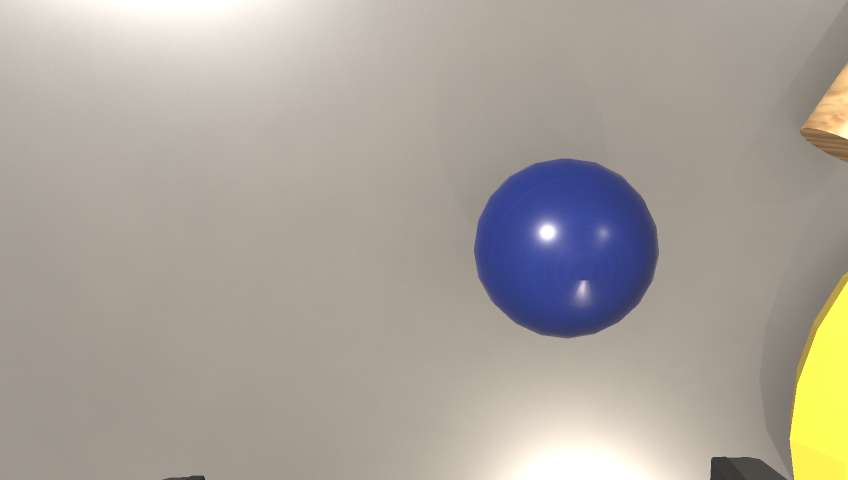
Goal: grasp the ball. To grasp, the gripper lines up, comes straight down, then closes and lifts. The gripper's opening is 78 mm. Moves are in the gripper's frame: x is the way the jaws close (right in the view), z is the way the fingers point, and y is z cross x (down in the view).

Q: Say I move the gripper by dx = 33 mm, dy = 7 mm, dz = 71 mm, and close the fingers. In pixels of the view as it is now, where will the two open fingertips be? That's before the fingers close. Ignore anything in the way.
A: (424, 345) and (713, 333)

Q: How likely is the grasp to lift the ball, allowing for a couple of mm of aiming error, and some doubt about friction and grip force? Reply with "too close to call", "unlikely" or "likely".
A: unlikely

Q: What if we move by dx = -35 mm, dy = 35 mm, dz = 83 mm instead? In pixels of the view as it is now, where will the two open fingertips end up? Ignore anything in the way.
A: (209, 427) and (464, 417)

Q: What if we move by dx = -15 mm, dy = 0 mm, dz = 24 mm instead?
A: (179, 414) and (577, 399)
